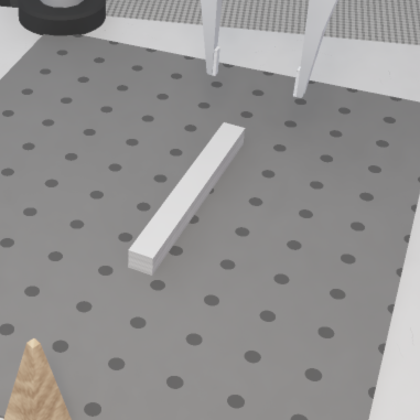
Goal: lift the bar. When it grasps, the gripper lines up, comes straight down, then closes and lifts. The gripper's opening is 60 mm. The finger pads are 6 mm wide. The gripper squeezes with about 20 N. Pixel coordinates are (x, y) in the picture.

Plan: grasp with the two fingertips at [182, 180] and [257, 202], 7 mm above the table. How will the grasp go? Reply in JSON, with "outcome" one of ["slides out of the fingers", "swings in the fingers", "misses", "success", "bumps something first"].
{"outcome": "success"}
